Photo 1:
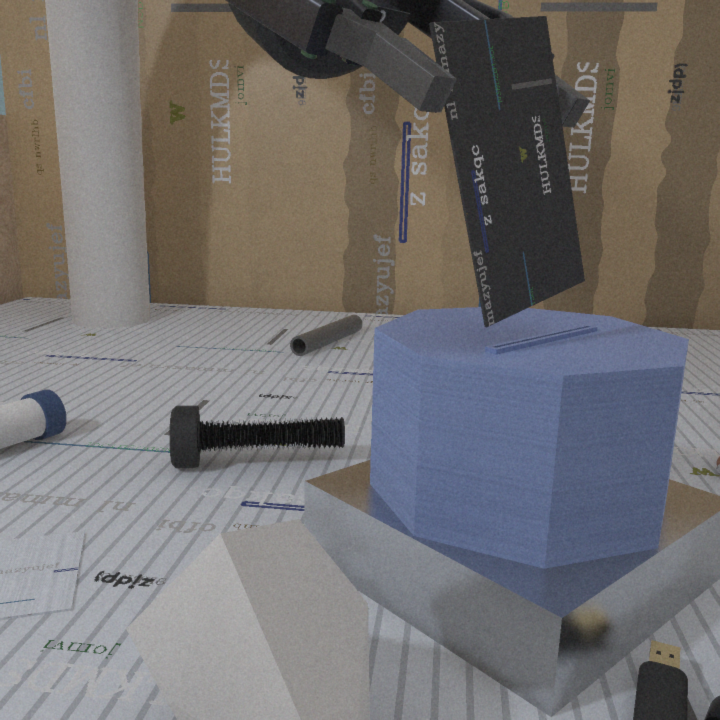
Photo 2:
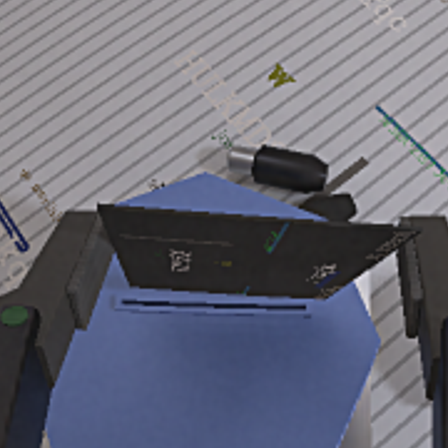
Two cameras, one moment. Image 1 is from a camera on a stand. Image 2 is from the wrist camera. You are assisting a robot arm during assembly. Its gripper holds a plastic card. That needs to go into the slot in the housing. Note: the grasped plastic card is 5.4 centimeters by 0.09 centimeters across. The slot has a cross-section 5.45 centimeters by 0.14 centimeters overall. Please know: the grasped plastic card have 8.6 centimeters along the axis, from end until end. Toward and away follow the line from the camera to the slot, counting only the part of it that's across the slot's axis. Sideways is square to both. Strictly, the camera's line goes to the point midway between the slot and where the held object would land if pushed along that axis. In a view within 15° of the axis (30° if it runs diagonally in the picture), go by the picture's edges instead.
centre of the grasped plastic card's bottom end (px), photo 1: x=538, y=302
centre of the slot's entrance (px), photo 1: x=545, y=335
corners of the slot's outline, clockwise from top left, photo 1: x=493, y=346, x=586, y=326, x=590, y=326, x=497, y=347
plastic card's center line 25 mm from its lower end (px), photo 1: x=525, y=225
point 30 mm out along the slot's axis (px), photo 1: x=553, y=244
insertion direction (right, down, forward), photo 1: [-0.02, 0.97, 0.25]
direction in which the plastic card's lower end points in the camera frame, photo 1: [0.22, 0.95, 0.24]
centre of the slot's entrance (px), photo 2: x=211, y=305
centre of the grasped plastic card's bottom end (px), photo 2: x=228, y=292
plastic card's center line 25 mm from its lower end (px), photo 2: x=235, y=278
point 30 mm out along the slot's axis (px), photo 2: x=196, y=271
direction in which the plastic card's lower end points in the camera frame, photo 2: [-0.16, 0.33, 0.93]
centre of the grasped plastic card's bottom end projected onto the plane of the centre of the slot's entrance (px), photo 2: x=232, y=305
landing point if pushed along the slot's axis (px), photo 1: x=535, y=338
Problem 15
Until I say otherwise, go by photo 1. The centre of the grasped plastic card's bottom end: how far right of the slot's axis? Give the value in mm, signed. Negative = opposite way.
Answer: -3.2
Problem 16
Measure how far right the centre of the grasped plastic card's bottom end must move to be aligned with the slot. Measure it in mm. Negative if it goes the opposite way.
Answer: 3.2
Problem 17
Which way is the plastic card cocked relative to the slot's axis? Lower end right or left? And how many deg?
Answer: 13° right
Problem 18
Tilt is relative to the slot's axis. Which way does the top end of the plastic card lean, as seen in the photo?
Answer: Left
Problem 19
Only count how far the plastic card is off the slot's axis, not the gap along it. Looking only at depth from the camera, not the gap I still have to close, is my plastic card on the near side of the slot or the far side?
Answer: It's on the near side.
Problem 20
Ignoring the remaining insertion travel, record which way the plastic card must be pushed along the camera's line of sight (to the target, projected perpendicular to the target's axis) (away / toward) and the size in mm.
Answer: Away, 5.2 mm
